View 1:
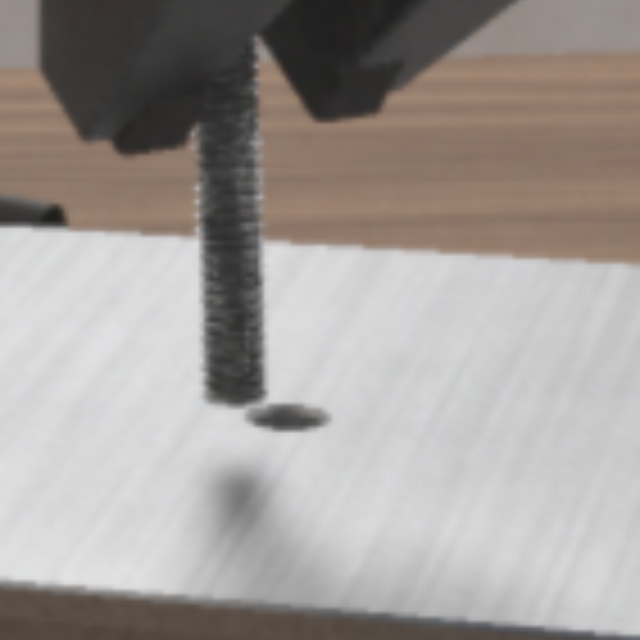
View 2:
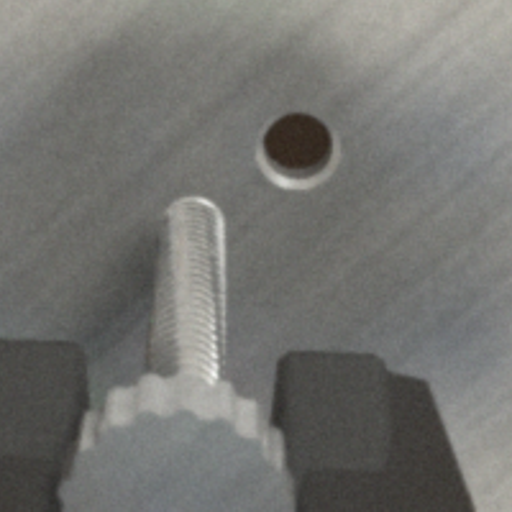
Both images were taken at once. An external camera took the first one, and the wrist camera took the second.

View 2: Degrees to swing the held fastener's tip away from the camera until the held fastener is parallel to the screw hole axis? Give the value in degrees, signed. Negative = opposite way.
0
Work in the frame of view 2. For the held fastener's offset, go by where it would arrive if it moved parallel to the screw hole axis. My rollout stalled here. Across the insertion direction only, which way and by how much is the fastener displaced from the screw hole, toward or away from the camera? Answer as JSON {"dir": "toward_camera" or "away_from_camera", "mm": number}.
{"dir": "away_from_camera", "mm": 4.2}
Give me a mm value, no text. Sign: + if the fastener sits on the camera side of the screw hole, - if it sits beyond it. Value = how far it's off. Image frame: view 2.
-4.2
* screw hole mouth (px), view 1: (287, 417)
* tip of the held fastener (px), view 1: (234, 398)
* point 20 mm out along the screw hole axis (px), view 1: (281, 157)
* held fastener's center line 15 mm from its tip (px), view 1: (229, 199)
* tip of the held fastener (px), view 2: (192, 226)
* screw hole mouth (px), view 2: (298, 149)
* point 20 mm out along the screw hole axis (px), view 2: (314, 268)
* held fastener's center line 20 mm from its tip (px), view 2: (184, 368)
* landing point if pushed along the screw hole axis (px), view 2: (193, 204)
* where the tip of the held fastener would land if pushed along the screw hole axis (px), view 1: (236, 451)
